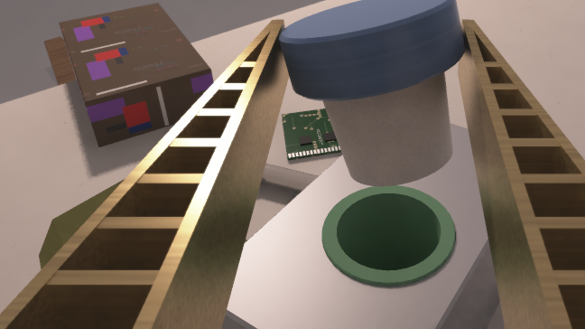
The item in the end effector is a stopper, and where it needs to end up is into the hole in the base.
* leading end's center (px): [400, 158]
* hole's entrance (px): [388, 228]
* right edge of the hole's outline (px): [440, 228]
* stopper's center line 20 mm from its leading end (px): [385, 93]
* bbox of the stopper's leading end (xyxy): [349, 135, 452, 186]
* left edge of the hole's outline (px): [336, 228]
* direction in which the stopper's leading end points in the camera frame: [0.22, 0.94, 0.27]
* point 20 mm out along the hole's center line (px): [388, 181]
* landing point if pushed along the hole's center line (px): [399, 251]
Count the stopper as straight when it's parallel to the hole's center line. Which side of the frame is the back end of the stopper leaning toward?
Left
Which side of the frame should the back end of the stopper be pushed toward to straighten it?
Right
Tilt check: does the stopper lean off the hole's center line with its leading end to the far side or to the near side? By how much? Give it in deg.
11.9° to the near side
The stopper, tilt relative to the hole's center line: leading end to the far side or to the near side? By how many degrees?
11.9° to the near side
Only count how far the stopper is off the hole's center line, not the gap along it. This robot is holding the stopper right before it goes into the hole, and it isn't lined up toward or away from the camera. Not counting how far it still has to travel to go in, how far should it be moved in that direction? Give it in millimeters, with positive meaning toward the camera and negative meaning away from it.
-9.7 mm
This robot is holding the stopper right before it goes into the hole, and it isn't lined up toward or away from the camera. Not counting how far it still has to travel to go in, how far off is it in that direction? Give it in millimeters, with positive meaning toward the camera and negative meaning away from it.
+9.7 mm
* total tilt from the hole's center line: 17.2°
